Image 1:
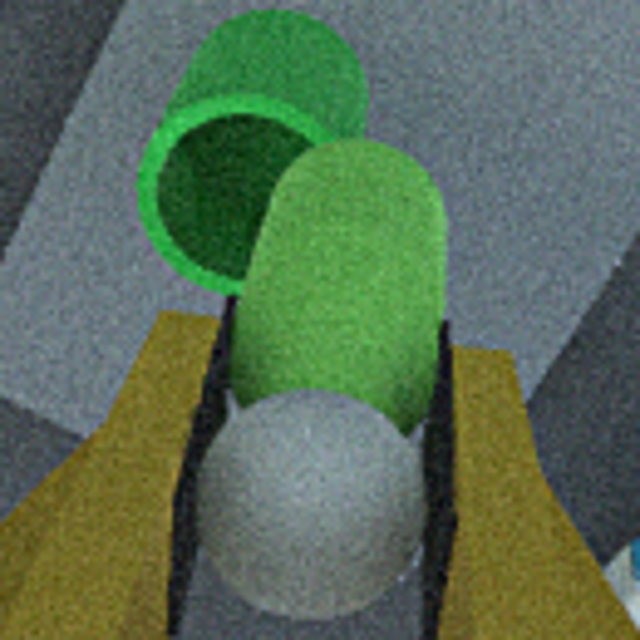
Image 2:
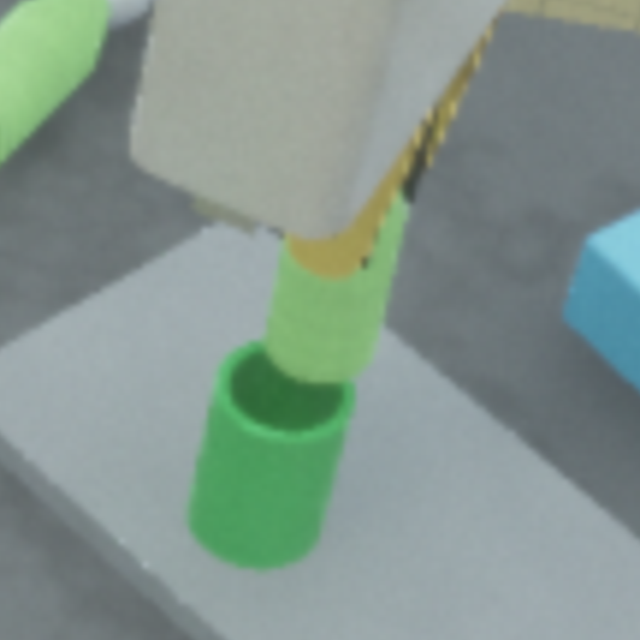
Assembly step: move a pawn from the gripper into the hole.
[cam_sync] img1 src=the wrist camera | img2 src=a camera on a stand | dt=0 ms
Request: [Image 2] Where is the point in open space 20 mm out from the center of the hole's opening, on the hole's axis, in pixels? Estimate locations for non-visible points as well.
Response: (307, 297)

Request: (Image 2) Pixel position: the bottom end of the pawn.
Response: (319, 344)

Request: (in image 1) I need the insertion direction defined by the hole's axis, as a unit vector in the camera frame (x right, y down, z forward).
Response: [0.02, -0.27, 0.96]

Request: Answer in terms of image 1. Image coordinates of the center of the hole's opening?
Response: (245, 199)

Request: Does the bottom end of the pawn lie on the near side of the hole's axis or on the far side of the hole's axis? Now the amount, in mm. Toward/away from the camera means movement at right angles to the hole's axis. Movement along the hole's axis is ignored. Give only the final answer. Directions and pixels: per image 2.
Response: 10.4 mm to the far side

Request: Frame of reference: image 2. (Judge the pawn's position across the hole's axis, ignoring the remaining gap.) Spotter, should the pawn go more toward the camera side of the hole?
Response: Yes

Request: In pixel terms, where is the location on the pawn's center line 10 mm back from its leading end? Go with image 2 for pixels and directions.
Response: (328, 299)

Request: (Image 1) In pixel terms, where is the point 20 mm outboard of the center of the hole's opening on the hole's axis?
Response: (217, 294)

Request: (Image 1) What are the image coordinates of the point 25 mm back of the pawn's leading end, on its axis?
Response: (337, 340)

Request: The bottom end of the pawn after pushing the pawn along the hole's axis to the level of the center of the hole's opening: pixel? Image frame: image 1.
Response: (357, 218)

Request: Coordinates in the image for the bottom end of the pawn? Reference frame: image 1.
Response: (357, 220)

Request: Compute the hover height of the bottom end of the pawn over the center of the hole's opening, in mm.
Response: 0.4

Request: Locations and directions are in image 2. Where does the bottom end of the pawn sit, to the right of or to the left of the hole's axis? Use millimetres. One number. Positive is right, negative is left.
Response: +3.4

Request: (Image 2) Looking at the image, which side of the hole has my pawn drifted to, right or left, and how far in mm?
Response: Right, 3.4 mm

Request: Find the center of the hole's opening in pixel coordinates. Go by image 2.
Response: (285, 389)

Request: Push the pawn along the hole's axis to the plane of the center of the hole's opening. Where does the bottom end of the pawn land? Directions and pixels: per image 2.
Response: (318, 346)
